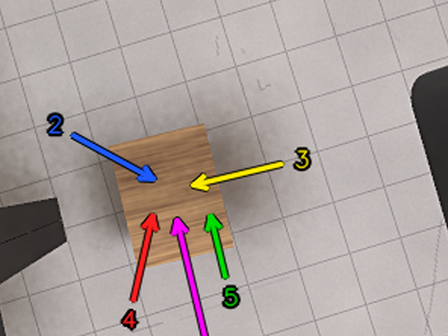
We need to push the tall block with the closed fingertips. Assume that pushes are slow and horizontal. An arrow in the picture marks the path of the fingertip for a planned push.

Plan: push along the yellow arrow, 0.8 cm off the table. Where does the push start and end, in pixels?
From (281, 164) to (193, 185)

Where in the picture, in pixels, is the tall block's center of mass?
(170, 192)

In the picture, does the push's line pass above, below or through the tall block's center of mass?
Through it

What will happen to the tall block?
It slides along with almost no turn.
